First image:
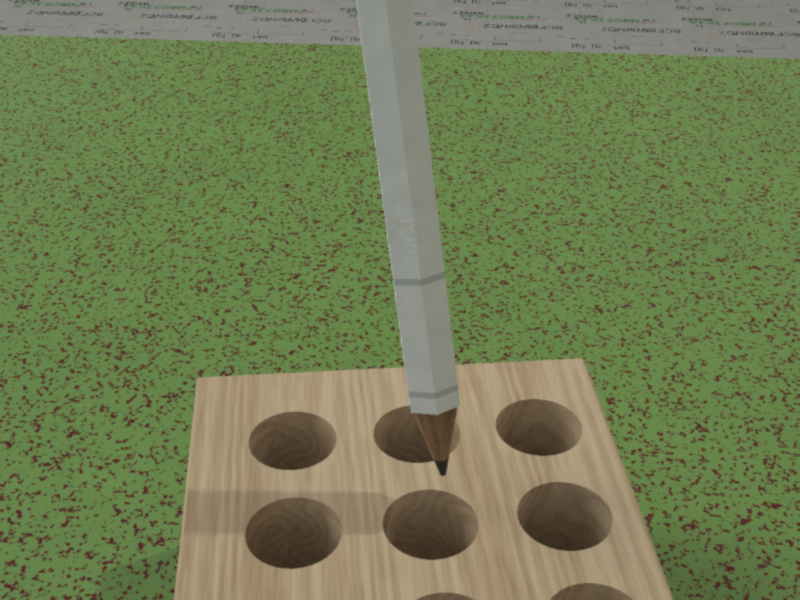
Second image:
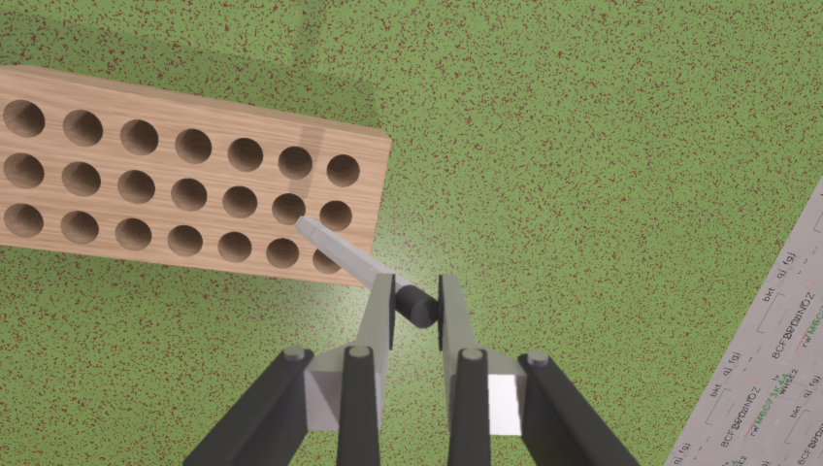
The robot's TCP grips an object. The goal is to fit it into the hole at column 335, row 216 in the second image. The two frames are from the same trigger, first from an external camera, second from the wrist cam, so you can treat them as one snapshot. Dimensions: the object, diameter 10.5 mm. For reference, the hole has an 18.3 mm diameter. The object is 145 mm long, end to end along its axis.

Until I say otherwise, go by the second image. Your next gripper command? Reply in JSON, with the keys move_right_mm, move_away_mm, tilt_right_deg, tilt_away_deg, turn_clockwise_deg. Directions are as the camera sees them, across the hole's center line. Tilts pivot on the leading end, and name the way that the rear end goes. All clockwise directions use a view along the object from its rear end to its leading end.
{"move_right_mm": 21.5, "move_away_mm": 0.7, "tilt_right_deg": -18, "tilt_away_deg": 3, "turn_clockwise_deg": 0}
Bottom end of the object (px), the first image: (443, 474)
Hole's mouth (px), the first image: (416, 433)
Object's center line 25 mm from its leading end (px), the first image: (428, 352)
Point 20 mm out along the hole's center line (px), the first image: (418, 357)
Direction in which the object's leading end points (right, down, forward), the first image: [0.12, 0.94, 0.30]
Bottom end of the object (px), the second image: (296, 219)
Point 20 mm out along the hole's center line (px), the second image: (337, 226)
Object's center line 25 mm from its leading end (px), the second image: (310, 229)
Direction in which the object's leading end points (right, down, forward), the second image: [-0.46, -0.23, 0.86]
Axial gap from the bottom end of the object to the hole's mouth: 8 mm
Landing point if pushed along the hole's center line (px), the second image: (296, 215)
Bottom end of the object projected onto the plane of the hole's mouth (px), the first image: (442, 504)
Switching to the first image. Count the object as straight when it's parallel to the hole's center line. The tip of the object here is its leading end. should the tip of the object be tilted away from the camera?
yes
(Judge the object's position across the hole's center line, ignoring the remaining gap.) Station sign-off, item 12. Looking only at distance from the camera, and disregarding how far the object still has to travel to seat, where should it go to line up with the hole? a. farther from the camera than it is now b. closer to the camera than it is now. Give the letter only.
a
